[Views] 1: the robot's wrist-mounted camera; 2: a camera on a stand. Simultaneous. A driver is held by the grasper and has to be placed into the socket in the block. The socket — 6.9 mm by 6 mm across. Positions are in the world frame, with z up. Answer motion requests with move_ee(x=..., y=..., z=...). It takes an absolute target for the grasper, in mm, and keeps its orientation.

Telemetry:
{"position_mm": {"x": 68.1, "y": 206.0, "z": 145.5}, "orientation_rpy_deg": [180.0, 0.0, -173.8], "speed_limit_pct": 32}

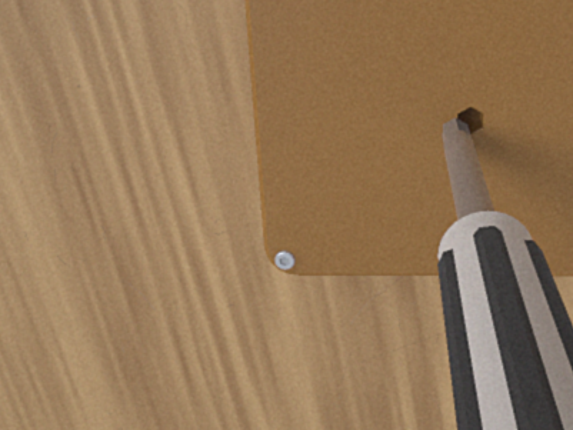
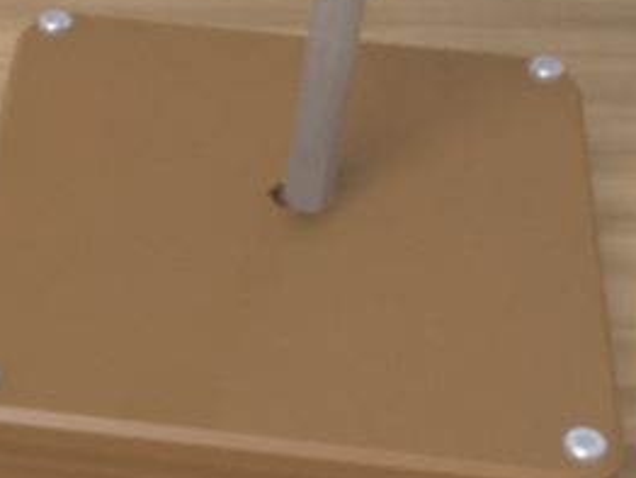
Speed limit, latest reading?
32%
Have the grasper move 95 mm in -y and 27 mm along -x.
move_ee(x=41.1, y=111.0, z=145.5)
